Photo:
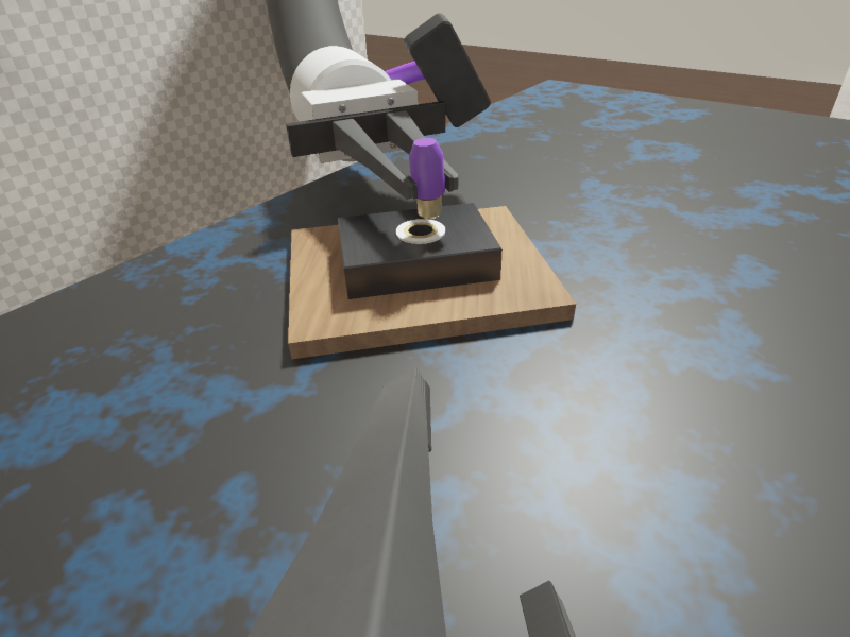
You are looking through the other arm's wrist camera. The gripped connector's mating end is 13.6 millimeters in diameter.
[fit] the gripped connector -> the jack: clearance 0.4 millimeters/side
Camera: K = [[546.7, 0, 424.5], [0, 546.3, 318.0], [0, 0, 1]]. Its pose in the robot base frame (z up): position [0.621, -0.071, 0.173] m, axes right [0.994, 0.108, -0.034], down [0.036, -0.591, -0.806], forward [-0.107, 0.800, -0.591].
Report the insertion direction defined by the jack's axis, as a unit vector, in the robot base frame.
[0.00, 0.00, -1.00]
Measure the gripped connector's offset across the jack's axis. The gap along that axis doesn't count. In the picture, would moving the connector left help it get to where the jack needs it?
Yes
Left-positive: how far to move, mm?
5.8 mm
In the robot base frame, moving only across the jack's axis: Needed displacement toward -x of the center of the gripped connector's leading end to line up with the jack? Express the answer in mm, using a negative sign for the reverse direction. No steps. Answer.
5.6
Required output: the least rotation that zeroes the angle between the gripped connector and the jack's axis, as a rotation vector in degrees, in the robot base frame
[-1, 2, 0]
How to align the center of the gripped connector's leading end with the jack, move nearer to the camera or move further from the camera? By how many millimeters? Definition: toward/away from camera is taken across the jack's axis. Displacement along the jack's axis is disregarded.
Nearer, 1.1 mm
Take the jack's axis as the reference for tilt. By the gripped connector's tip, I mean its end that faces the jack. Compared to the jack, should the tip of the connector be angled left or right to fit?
Left.
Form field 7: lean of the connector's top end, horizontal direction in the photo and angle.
Left, 2°
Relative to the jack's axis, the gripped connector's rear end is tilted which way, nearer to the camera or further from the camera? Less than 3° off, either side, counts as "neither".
neither
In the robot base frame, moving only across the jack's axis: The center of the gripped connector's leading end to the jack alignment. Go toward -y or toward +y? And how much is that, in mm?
-y, 1.8 mm
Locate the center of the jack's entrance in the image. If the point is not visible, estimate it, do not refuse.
[420, 230]
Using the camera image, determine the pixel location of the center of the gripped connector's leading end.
[430, 215]
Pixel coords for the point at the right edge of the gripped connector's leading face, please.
[438, 214]
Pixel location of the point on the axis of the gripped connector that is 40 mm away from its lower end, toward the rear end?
[425, 145]
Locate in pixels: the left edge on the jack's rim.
[408, 230]
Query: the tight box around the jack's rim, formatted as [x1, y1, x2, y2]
[408, 224, 433, 235]
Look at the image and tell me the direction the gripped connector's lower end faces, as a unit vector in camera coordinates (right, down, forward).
[0.07, 0.80, 0.60]
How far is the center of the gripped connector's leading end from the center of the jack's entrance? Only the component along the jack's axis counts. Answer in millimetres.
8.4 mm
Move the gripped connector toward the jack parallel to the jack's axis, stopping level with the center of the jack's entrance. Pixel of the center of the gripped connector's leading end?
[430, 228]
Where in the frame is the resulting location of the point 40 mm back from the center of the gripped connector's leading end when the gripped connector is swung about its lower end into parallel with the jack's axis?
[428, 144]
